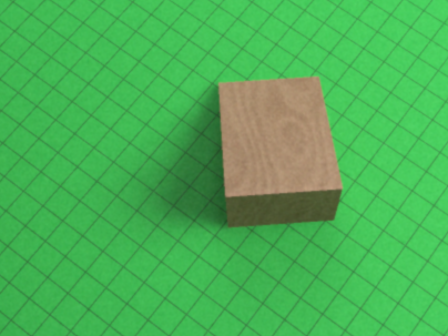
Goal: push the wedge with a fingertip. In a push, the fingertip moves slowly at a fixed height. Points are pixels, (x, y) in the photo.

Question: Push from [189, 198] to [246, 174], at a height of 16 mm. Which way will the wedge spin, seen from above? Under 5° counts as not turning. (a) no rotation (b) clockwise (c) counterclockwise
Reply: a
